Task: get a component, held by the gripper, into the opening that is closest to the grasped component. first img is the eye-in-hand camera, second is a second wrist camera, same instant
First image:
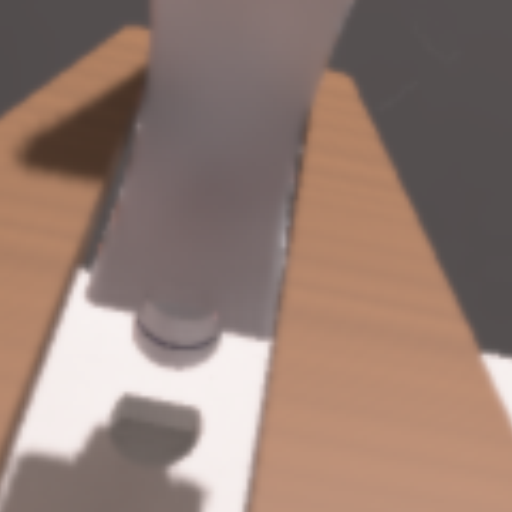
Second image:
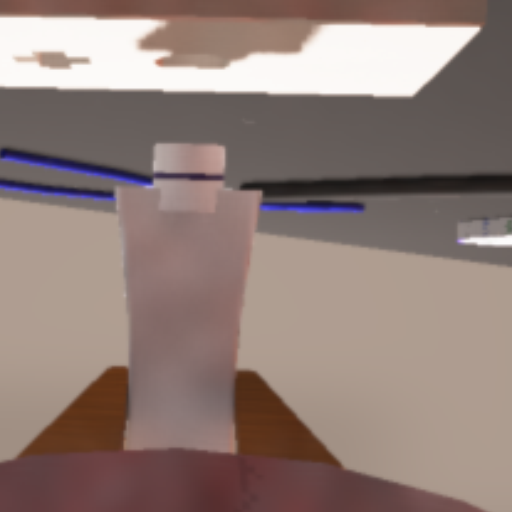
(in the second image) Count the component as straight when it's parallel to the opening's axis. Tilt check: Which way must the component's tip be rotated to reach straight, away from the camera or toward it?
The tip must be rotated 7.1° away from the camera.
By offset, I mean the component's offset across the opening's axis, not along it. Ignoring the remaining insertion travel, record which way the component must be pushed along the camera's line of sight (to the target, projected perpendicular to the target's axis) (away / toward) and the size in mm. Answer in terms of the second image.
Toward, 6 mm
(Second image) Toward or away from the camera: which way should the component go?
Toward the camera
